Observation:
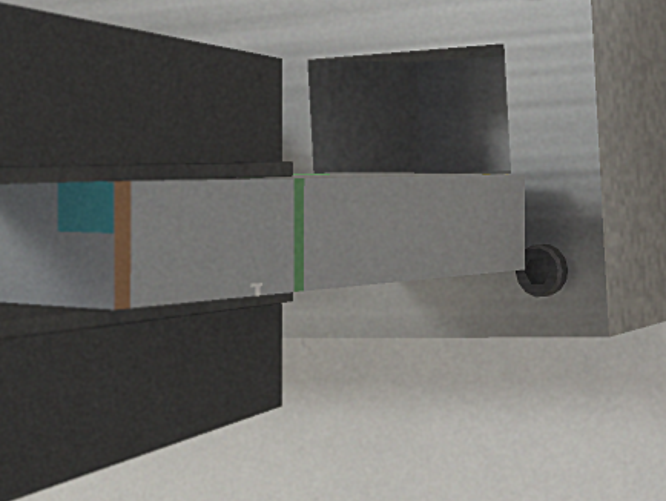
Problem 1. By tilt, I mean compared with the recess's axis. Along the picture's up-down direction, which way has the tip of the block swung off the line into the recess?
Downward
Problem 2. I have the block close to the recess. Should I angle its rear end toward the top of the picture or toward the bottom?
Bottom
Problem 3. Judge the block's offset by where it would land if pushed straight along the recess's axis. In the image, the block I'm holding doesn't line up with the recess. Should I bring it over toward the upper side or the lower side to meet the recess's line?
upper
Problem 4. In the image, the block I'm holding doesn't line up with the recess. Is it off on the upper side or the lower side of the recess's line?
lower
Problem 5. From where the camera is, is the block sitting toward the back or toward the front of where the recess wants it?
front
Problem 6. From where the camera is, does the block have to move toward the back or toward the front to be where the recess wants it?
back
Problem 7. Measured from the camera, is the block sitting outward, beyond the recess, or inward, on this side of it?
Inward
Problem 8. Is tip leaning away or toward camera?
toward
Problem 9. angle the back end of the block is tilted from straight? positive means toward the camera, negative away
-6°
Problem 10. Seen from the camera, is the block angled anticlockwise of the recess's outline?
No
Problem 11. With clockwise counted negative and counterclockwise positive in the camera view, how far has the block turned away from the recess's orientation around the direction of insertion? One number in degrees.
-3°
